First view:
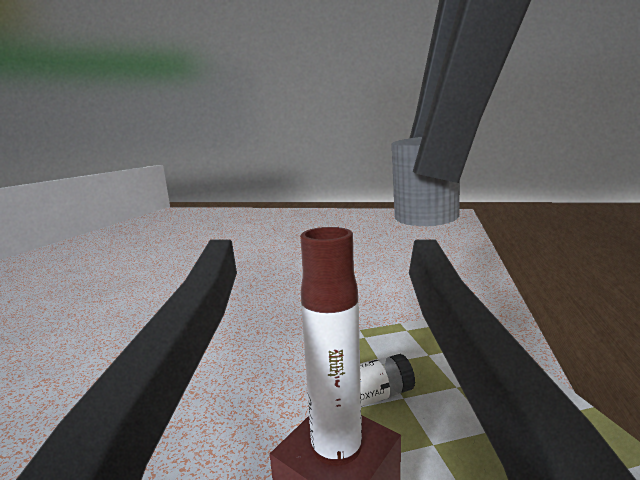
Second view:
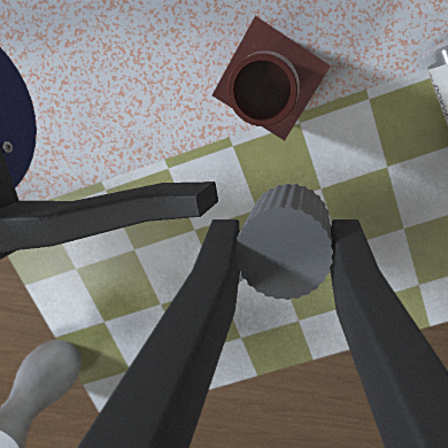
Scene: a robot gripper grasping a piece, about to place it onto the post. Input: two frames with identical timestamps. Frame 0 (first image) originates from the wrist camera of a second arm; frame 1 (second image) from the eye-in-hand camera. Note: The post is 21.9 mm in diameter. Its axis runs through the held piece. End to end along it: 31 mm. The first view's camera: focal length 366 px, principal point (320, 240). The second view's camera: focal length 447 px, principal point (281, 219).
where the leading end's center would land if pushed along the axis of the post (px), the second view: (290, 218)
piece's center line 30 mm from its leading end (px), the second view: (283, 253)
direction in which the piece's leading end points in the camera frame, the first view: [0.11, 0.93, 0.35]

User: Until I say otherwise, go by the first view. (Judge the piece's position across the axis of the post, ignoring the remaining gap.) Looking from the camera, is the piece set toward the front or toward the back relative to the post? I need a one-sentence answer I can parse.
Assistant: It is set toward the back.

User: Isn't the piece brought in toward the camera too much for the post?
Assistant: No
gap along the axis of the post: 4.2 mm
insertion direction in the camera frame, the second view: [0.00, -0.32, 0.95]

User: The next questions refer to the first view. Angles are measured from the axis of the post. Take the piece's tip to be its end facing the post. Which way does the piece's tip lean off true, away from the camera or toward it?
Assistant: Away

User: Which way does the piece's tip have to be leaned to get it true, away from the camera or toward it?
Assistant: Toward
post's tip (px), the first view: (326, 233)
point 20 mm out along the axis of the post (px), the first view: (324, 184)
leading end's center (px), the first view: (426, 216)
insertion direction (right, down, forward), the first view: [0.05, 0.96, 0.28]
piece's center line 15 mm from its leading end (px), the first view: (425, 180)
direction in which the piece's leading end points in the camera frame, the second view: [0.08, -0.27, 0.96]
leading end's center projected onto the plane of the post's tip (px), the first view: (425, 225)
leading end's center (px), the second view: (290, 222)
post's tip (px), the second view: (262, 90)

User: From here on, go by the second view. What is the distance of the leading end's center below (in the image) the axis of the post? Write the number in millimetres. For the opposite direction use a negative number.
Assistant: 41.5

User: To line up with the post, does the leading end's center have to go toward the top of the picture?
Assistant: yes
